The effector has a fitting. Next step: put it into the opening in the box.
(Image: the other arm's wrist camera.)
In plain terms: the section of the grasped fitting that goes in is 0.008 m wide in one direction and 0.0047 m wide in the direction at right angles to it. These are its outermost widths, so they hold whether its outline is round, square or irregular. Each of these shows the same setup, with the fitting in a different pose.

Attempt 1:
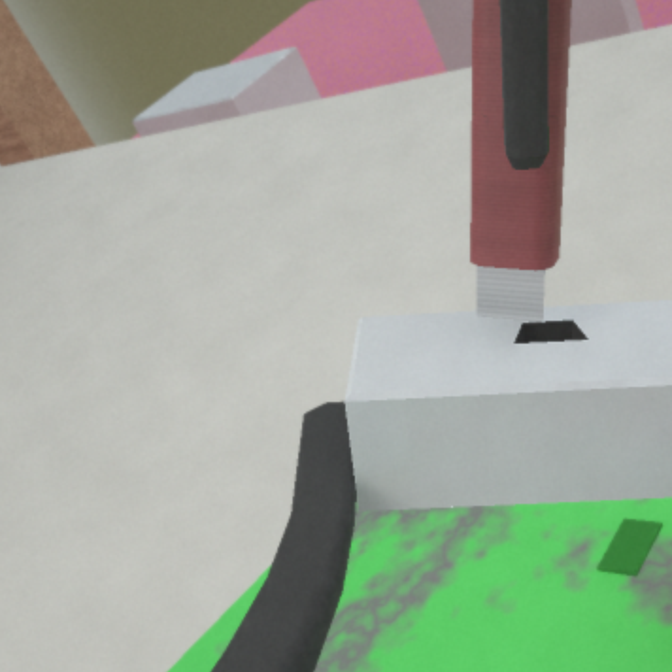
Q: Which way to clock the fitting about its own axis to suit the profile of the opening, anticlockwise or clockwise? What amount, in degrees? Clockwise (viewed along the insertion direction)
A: anticlockwise, 15°

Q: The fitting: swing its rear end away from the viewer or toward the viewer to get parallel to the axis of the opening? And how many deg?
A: toward, 7°

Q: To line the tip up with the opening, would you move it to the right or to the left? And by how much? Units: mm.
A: right, 4.2 mm
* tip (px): (513, 312)
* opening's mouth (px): (549, 331)
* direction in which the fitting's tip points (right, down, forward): [0.01, 0.90, 0.43]

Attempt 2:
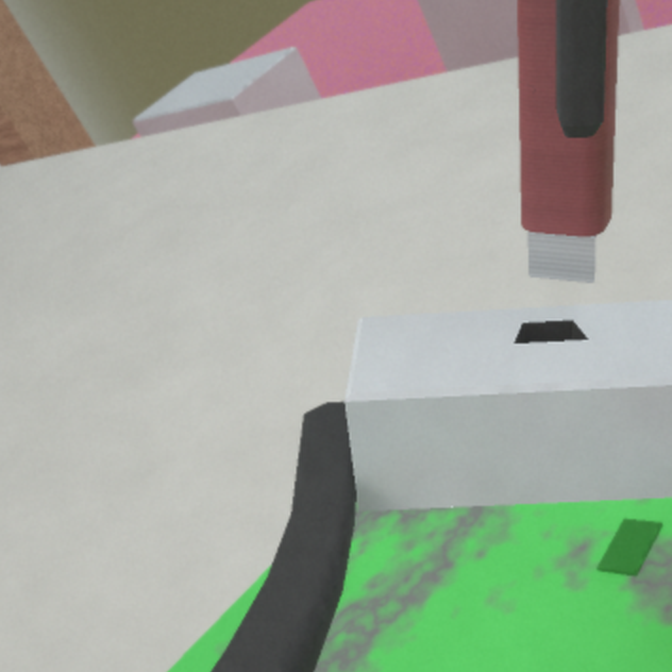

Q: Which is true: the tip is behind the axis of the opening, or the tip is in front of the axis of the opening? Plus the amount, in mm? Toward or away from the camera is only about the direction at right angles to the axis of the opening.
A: behind, 3.7 mm

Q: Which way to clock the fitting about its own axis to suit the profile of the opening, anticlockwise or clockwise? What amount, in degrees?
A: anticlockwise, 19°

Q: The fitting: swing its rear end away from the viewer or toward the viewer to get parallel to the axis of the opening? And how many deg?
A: away, 3°

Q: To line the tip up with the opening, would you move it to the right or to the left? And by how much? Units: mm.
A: left, 2.0 mm
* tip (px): (566, 271)
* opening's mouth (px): (549, 331)
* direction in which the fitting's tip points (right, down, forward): [0.07, 0.81, 0.58]

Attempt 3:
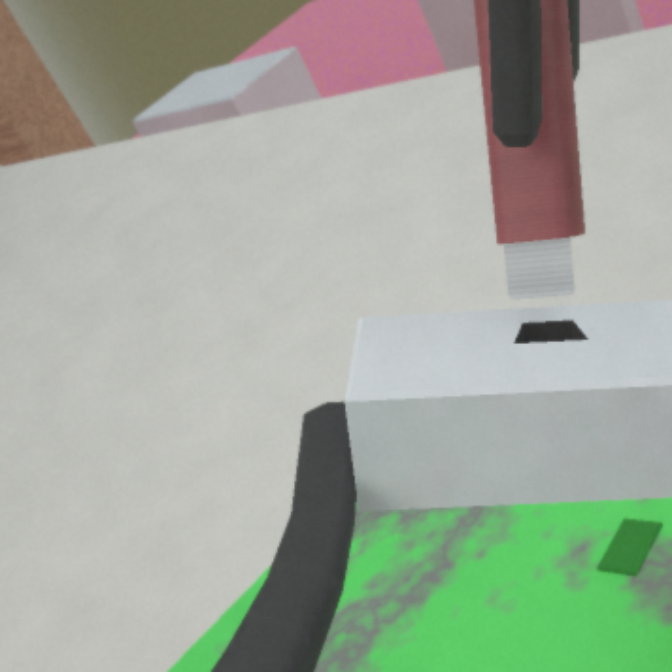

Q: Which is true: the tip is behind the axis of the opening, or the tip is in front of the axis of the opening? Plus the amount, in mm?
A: behind, 1.8 mm

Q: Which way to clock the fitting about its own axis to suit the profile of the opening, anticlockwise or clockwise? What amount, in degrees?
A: anticlockwise, 17°

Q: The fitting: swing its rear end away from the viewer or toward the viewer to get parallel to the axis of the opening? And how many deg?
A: toward, 20°

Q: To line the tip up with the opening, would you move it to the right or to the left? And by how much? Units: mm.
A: right, 0.3 mm
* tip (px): (546, 294)
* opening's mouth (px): (549, 331)
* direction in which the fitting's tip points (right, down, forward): [0.11, 0.97, 0.21]

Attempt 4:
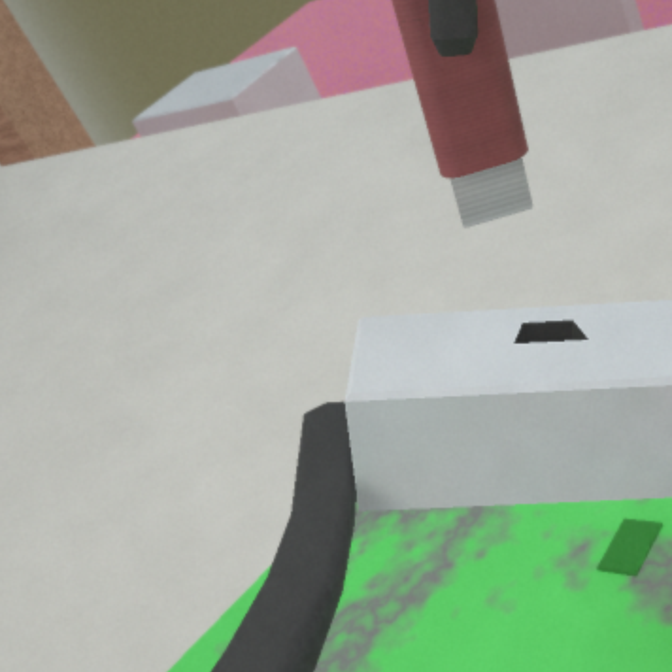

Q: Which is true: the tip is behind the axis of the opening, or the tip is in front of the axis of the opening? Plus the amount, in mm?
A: in front, 0.5 mm

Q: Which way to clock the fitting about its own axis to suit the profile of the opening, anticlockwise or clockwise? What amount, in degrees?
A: clockwise, 5°

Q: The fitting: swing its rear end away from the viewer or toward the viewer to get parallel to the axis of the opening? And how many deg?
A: away, 5°

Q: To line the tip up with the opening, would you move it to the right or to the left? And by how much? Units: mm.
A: right, 5.9 mm
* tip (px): (495, 210)
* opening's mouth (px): (549, 331)
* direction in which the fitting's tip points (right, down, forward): [0.27, 0.77, 0.57]

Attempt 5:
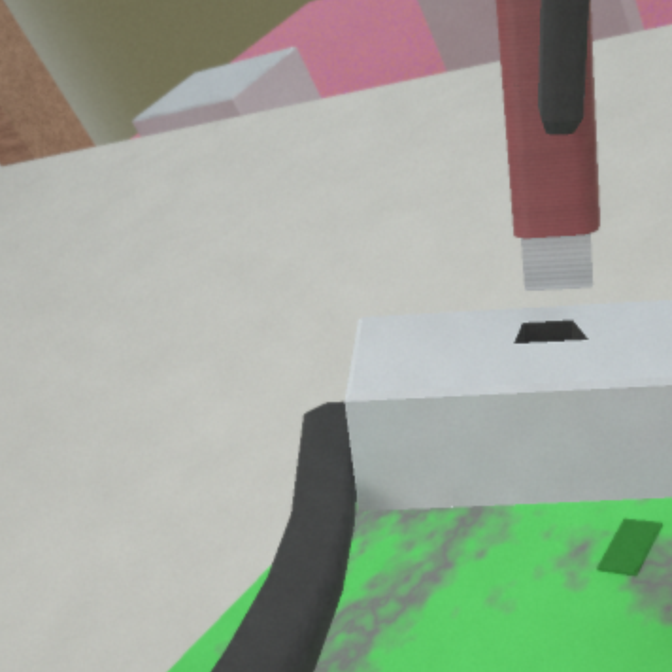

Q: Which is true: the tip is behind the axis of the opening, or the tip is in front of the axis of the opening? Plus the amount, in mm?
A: behind, 2.1 mm

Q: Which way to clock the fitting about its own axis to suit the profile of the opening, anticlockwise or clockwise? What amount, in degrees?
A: anticlockwise, 9°

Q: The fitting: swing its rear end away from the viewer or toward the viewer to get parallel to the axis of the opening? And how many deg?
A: toward, 10°

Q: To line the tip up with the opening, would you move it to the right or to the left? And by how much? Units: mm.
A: left, 1.3 mm
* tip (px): (560, 284)
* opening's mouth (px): (549, 331)
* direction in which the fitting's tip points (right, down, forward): [0.11, 0.92, 0.38]

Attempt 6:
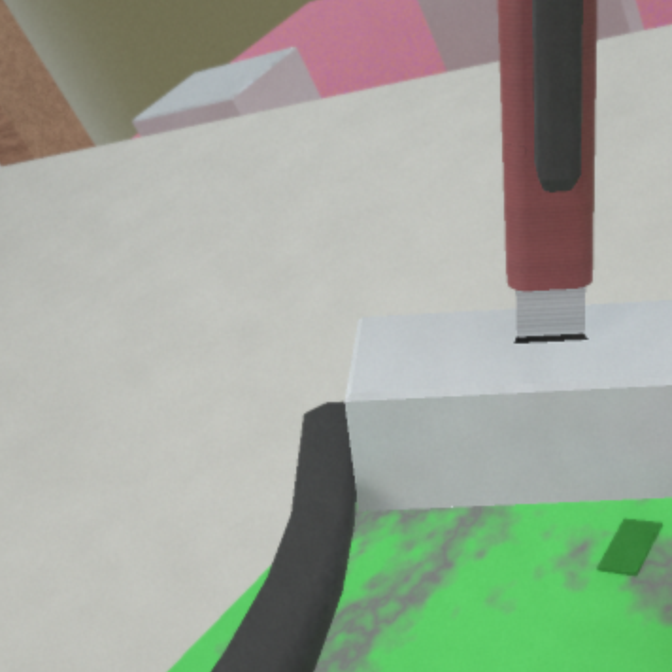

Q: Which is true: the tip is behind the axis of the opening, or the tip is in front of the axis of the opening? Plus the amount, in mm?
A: 0.0 mm

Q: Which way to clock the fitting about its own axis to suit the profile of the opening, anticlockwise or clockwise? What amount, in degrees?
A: 0°

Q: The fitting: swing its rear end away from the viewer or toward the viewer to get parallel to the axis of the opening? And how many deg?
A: 0°

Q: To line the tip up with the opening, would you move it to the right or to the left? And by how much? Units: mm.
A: 0.0 mm
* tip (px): (549, 326)
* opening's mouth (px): (549, 331)
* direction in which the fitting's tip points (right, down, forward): [0.07, 0.84, 0.54]

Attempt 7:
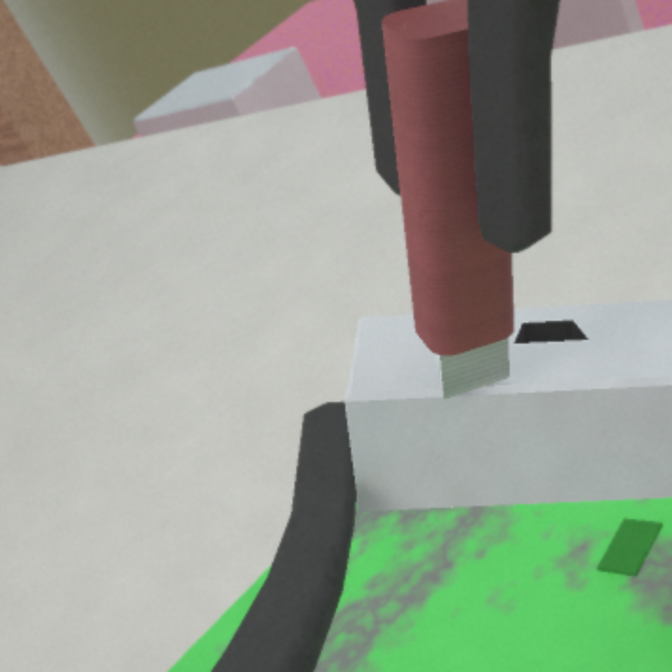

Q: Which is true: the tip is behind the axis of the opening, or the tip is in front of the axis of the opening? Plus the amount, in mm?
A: in front, 11.7 mm

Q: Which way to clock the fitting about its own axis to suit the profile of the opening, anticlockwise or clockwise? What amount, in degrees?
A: clockwise, 24°

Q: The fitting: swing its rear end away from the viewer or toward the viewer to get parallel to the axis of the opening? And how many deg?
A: away, 7°

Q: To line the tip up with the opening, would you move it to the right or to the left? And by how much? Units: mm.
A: right, 9.5 mm
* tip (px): (468, 377)
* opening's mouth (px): (549, 331)
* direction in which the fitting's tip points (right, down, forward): [0.09, 0.77, 0.64]

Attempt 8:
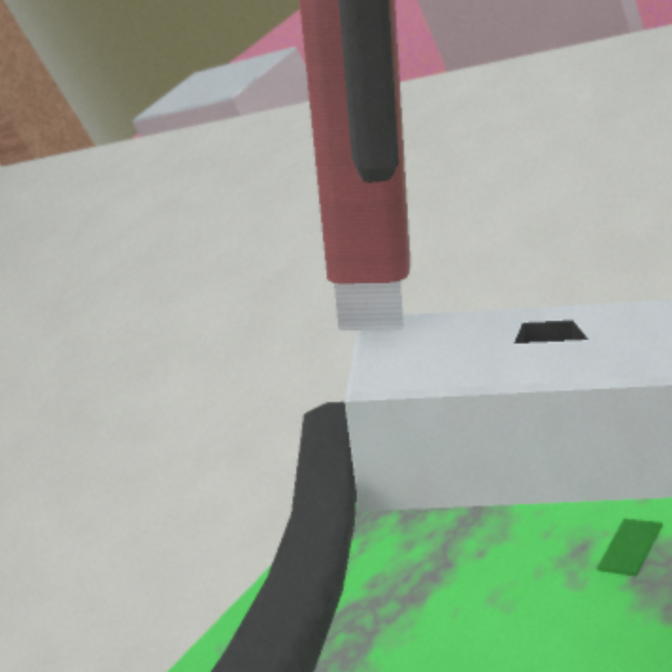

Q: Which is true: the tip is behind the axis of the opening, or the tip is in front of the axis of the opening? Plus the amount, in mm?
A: behind, 3.7 mm

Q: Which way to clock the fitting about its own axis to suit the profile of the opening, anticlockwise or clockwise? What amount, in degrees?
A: anticlockwise, 3°

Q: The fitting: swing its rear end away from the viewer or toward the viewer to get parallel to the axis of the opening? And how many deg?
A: toward, 4°

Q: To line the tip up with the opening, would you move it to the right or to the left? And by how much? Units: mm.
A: right, 21.4 mm
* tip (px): (373, 322)
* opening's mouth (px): (549, 331)
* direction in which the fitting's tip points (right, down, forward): [0.05, 0.88, 0.48]
